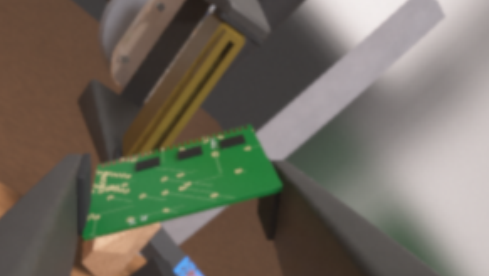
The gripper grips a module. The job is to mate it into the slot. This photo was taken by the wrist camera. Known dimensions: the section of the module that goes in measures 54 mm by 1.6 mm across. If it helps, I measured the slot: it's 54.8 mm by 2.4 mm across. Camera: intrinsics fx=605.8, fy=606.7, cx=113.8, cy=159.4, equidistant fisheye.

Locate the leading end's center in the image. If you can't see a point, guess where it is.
[174, 146]
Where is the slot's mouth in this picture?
[184, 108]
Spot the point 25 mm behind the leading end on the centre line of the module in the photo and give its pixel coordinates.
[177, 174]
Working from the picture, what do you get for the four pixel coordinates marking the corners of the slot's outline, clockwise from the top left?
[229, 39], [235, 44], [141, 173], [135, 169]
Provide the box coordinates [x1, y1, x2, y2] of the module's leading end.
[100, 124, 249, 168]
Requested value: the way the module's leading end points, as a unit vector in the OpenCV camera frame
[0.05, -0.35, 0.93]
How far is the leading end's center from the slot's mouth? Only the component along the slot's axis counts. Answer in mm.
1.1 mm
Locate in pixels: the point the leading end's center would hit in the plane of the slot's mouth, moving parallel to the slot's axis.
[174, 145]
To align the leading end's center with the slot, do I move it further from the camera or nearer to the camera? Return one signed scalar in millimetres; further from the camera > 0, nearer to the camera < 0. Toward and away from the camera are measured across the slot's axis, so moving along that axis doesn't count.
-11.8
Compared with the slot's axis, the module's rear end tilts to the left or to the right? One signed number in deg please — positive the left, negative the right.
+2
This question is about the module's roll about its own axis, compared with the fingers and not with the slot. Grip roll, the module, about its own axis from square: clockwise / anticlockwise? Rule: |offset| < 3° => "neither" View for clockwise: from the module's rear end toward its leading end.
anticlockwise
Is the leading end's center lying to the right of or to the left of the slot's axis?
left
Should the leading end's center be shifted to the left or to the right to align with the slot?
right
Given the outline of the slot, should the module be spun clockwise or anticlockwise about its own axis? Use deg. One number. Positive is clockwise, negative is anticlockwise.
-40
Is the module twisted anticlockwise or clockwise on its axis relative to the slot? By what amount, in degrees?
40° clockwise
